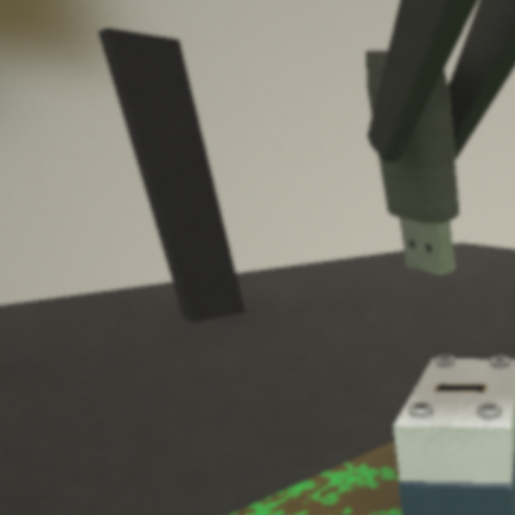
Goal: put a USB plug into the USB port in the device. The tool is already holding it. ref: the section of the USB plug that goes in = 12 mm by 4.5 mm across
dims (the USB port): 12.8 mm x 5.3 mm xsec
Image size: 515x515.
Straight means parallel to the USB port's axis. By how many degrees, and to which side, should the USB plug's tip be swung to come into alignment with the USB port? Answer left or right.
3 degrees, left
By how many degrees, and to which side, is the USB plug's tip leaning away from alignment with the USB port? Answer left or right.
3 degrees, right
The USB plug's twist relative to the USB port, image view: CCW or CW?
CW
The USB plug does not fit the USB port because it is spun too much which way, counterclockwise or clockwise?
clockwise
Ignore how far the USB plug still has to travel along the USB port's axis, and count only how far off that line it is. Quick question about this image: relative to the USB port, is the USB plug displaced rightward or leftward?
It's displaced leftward.
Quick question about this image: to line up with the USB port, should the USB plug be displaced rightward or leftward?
It should be displaced rightward.
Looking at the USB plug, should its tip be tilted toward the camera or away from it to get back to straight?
toward
